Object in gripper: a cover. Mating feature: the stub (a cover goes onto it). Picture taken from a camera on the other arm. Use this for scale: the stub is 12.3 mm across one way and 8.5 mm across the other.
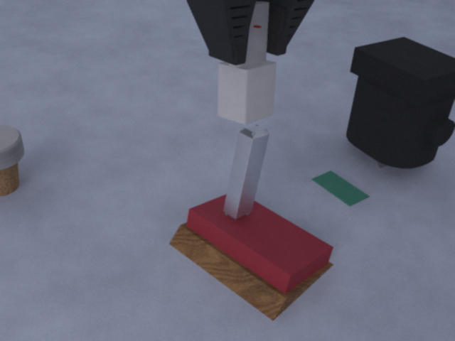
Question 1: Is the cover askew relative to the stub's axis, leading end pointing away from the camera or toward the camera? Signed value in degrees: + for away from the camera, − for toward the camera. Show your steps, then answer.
Leading end at (245, 115)
30 mm back along its center line: (248, 45)
If it were straight, that would be at (259, 47)
The difference has a component of 0.1 px away from the camera
At about 0.52 px/mm, that's 0.1 / 0.52 = 0.2 mm
Its back end leans asin(0.2 / 30) = 0° that way
Answer: 0

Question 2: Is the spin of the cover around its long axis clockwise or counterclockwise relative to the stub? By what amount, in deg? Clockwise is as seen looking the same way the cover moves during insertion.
Clockwise, 1°

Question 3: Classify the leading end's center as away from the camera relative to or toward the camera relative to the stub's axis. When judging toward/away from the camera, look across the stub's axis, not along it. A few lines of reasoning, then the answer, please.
Leading end at (245, 115), stub at (255, 128)
Gap along the axis ≈ 6.0 mm
Pushed straight on, it lands at (242, 127)
Its miss has a component of 1.6 px toward the camera
Scale that way ≈ 0.81 px/mm
Offset = 1.6 / 0.81 = 2.0 mm
Answer: Toward

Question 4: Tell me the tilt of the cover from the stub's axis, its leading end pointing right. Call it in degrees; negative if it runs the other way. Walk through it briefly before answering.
Leading end at (245, 115)
30 mm back along its center line: (248, 45)
If it were straight, that would be at (259, 47)
The difference has a component of 11.2 px left
At about 2.43 px/mm, that's 11.2 / 2.43 = 4.6 mm
Its back end leans asin(4.6 / 30) = 9° that way, so its leading end points right
Answer: 9

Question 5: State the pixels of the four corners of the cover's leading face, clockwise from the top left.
(216, 116), (246, 106), (274, 114), (244, 125)

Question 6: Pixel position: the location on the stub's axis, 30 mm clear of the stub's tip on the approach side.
(269, 63)
